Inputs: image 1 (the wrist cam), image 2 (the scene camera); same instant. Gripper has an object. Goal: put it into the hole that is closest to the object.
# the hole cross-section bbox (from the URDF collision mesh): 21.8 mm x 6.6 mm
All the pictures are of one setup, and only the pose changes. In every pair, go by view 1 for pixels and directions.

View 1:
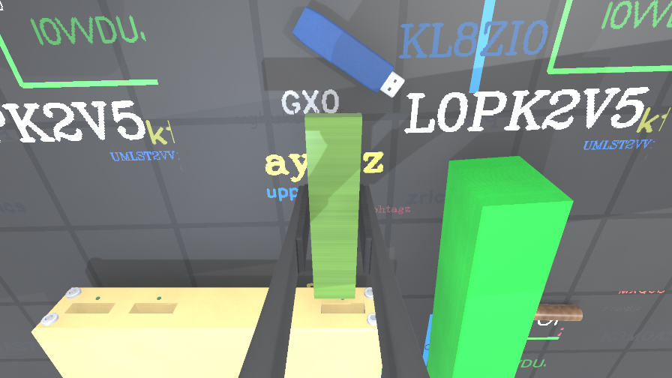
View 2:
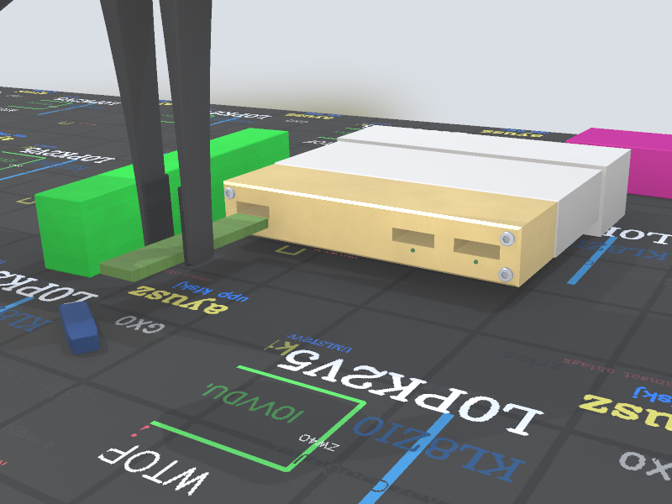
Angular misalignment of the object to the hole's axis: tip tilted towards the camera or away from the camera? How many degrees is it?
1.2 degrees away
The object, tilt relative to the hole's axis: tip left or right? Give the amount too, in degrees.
0.3 degrees right
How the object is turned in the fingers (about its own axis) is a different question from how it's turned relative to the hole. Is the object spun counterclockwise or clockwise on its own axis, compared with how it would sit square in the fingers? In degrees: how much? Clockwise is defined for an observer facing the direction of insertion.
0.0 degrees
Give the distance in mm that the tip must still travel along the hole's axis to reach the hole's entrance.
5 mm

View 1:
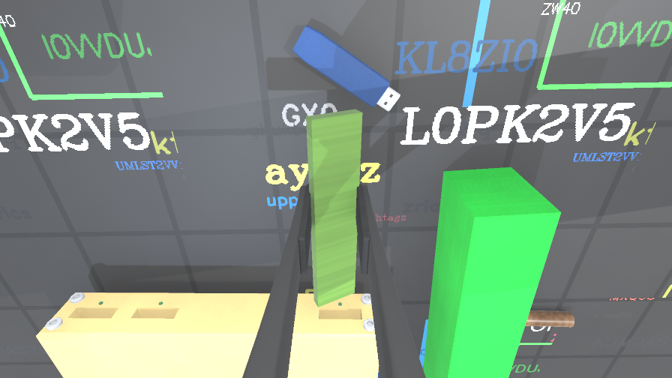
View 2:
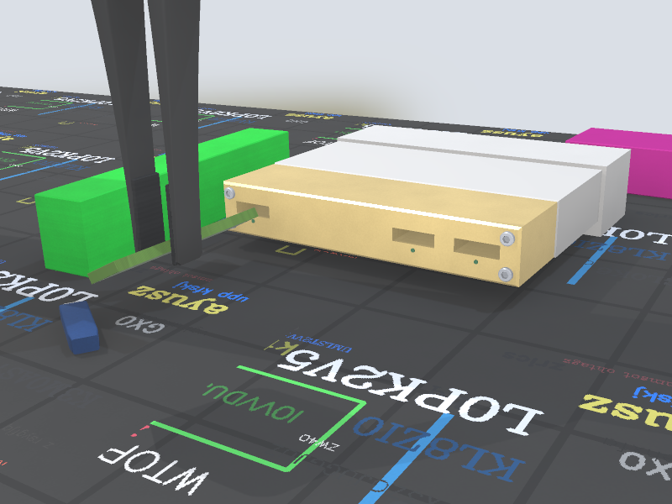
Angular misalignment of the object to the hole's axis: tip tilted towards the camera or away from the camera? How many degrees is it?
0.5 degrees away
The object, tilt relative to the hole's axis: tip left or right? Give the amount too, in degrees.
0.3 degrees right
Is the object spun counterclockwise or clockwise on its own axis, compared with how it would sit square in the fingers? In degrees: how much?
26.7 degrees counterclockwise
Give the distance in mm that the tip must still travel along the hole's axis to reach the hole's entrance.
11 mm

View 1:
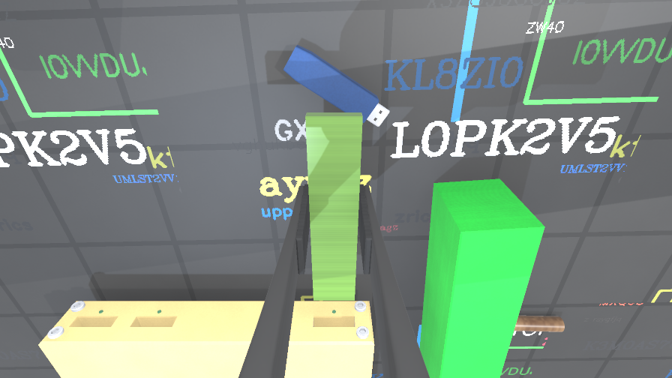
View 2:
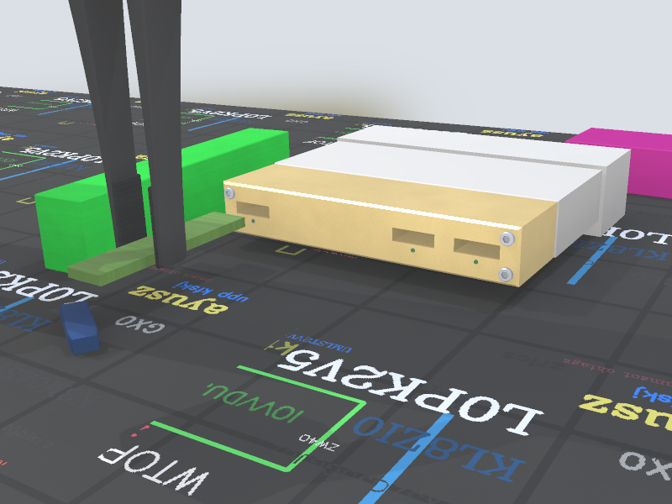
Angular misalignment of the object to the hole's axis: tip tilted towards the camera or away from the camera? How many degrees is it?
0.0 degrees
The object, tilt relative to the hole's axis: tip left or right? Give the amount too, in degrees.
0.0 degrees
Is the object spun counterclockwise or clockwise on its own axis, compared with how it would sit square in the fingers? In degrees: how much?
0.0 degrees
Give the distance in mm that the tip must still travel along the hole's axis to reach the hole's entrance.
18 mm

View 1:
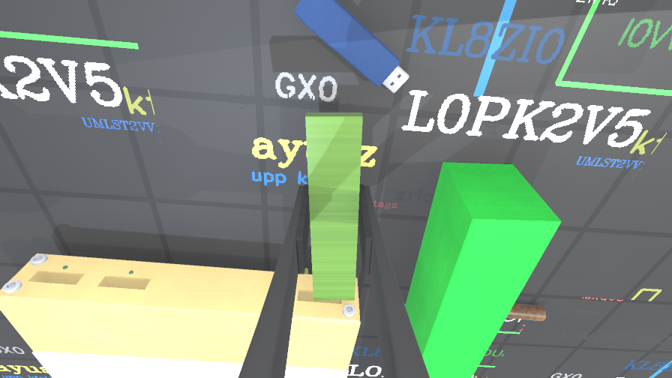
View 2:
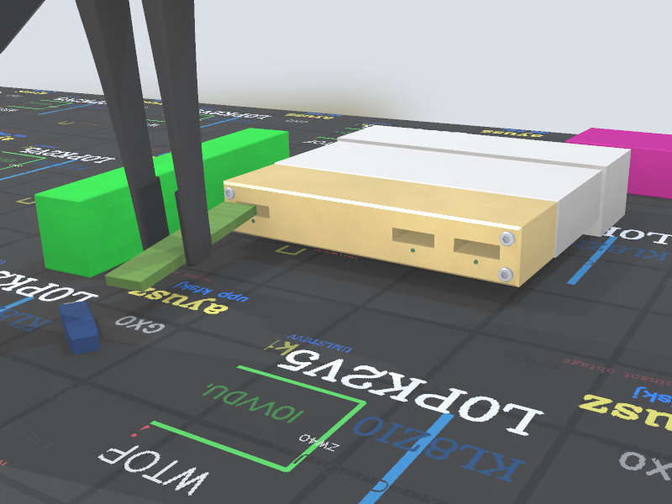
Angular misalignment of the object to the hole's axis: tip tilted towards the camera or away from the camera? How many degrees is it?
5.1 degrees towards
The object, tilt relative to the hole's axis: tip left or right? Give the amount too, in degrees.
6.8 degrees right
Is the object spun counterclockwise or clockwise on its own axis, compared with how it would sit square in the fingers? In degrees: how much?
0.0 degrees
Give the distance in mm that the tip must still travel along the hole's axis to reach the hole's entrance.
1 mm

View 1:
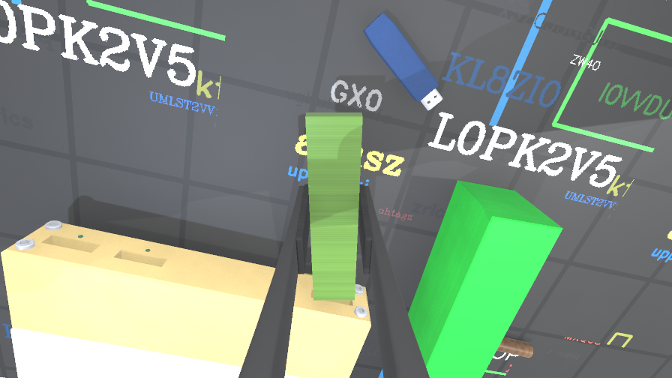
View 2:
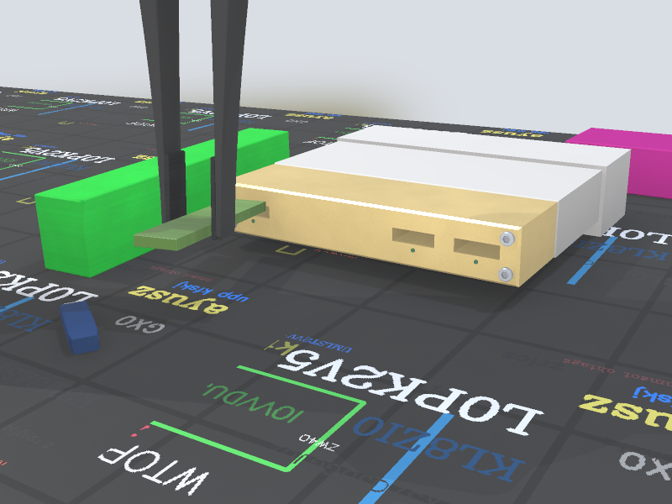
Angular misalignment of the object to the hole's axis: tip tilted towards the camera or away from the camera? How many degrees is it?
9.7 degrees away
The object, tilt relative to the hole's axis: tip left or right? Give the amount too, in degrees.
13.4 degrees right
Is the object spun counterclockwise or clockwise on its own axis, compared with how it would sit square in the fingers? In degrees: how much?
0.0 degrees
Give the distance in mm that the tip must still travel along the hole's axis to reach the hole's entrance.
4 mm
